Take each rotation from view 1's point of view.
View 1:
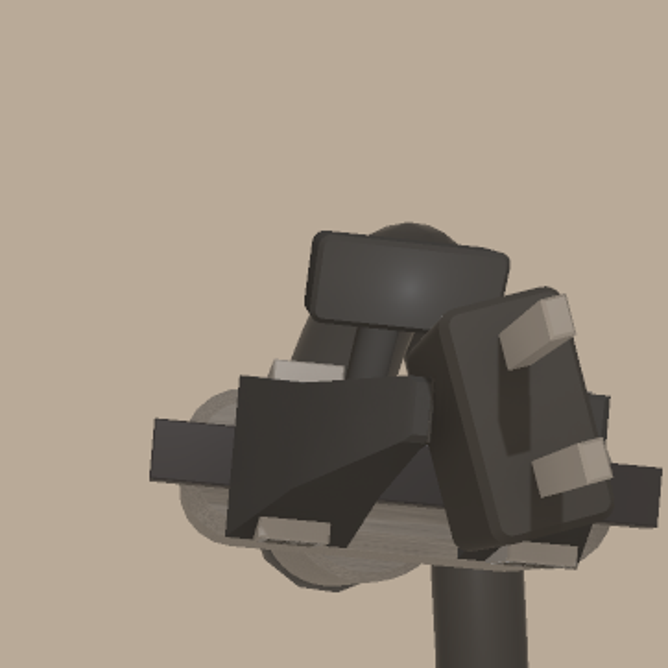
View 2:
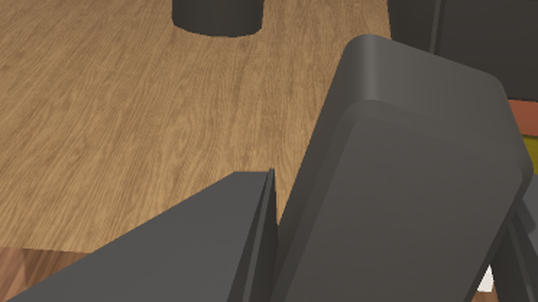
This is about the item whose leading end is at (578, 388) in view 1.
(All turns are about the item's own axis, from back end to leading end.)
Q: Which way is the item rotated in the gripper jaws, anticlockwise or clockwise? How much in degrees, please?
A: anticlockwise, 20 degrees
